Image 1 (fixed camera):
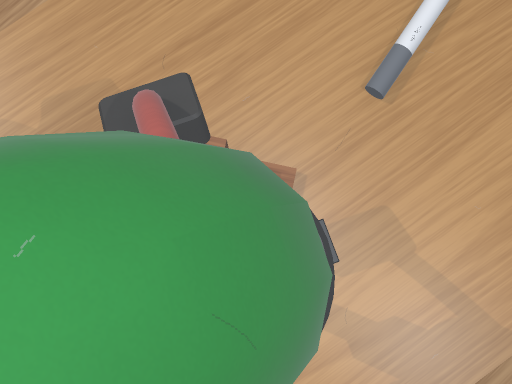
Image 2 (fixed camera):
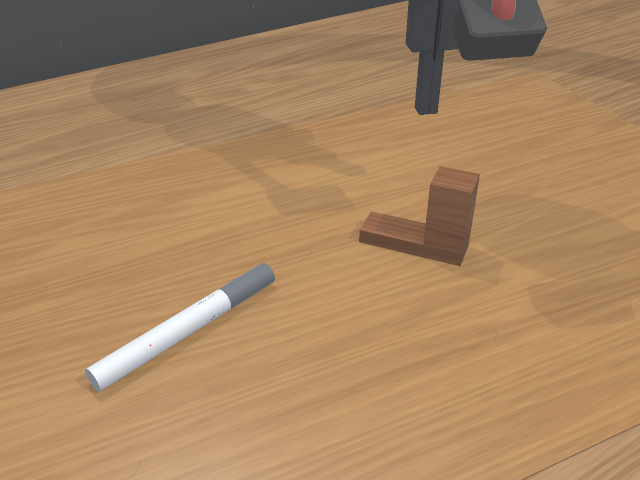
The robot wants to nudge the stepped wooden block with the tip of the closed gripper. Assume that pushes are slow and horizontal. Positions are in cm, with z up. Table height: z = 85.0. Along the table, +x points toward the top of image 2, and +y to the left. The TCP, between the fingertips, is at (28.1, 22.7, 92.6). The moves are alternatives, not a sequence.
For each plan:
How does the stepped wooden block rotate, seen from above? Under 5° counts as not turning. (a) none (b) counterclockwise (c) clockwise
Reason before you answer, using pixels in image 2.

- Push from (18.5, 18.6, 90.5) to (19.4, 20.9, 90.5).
Center of mass: (436, 220)
Path: (499, 200) to (464, 192)
The line of the push goes through the center of mass.
That leaves almost no lever to turn it.
Answer: a

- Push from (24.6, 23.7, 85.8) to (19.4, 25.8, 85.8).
Center of mass: (436, 220)
Path: (411, 207) to (391, 246)
Looking along the push, its line passes 2.8 cm right of the center of mass.
Pushing on the right turns it counterclockwise.
Answer: b

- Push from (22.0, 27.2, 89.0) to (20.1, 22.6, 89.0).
Center of mass: (436, 220)
Path: (372, 191) to (437, 205)
The line of the push goes through the center of mass.
That leaves almost no lever to turn it.
Answer: a
